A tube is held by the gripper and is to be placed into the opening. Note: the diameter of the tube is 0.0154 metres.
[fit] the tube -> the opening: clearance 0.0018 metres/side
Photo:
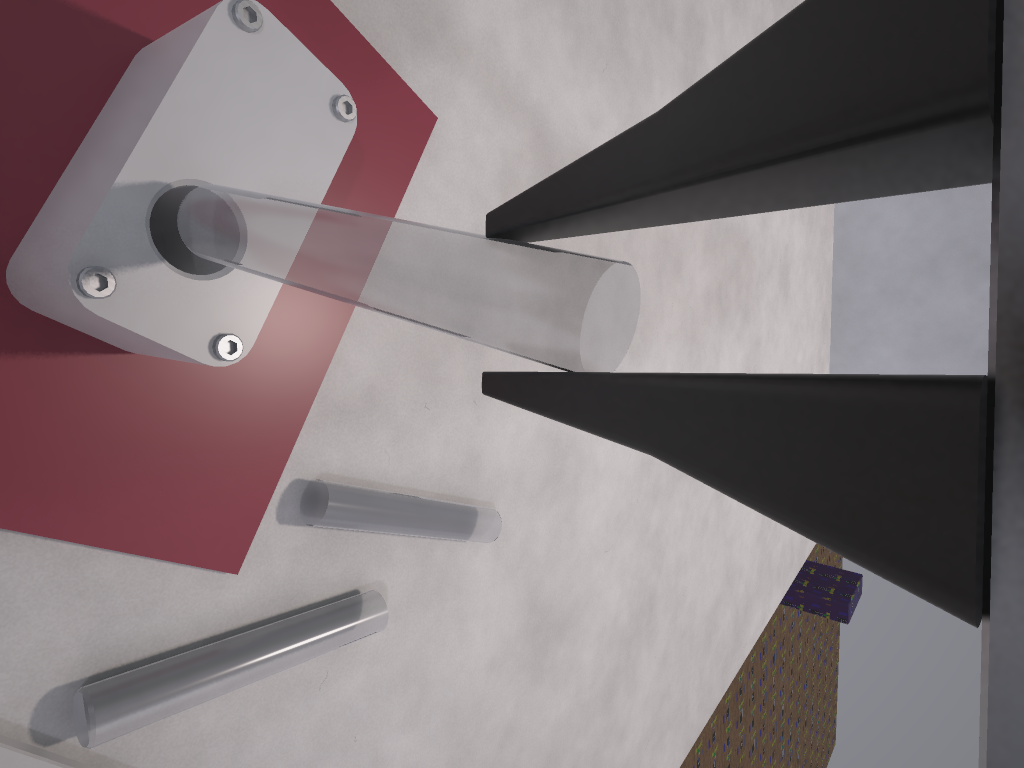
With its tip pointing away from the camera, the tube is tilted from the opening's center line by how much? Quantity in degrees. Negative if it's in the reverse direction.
-2
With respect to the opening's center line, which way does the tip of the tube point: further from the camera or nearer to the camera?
nearer
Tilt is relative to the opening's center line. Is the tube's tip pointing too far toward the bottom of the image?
No
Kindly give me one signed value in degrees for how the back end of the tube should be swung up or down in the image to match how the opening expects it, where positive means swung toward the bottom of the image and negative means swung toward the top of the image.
-11°
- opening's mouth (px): (199, 230)
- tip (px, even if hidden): (212, 222)
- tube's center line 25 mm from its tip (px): (285, 240)
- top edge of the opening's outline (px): (187, 184)
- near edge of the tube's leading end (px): (179, 227)
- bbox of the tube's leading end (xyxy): [178, 187, 243, 256]
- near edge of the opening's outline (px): (153, 236)
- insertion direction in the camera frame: [-0.77, -0.09, 0.63]
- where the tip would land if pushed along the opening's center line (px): (196, 224)
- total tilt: 12 deg
